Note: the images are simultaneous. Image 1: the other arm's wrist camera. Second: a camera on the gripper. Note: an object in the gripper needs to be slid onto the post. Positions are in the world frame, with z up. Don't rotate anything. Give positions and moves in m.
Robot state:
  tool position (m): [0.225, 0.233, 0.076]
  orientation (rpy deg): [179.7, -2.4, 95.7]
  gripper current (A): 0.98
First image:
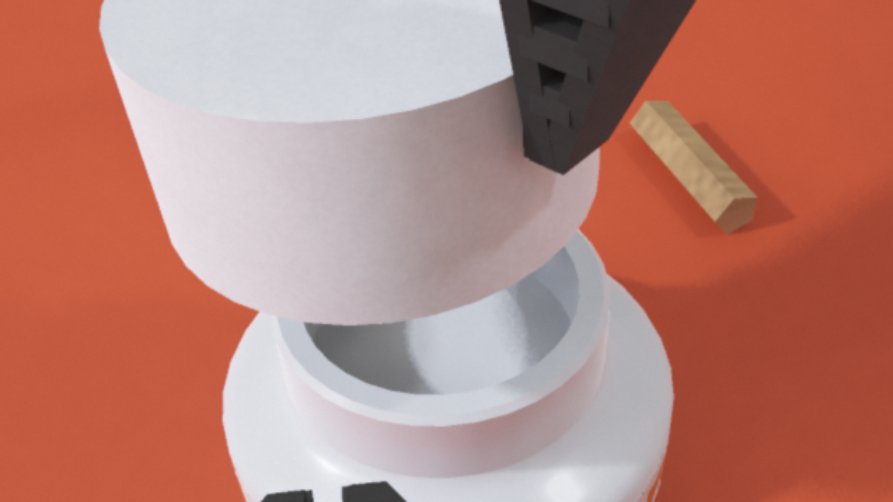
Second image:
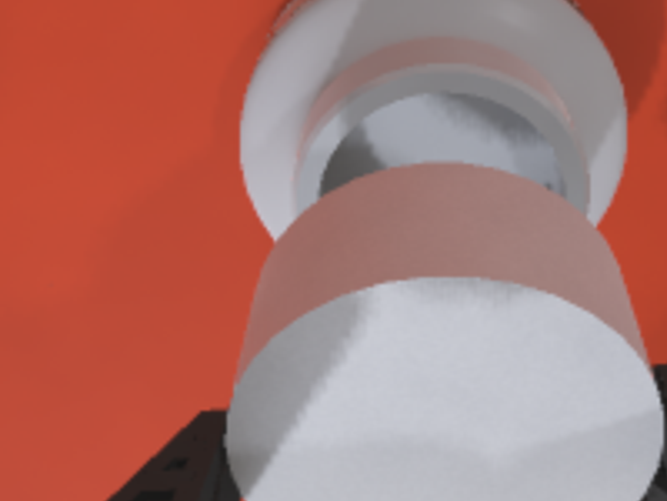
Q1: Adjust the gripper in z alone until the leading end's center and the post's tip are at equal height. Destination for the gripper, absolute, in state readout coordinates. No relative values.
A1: [0.225, 0.233, 0.053]
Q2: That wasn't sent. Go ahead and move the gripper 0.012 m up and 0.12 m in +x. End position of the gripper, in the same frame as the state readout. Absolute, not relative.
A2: [0.345, 0.233, 0.088]
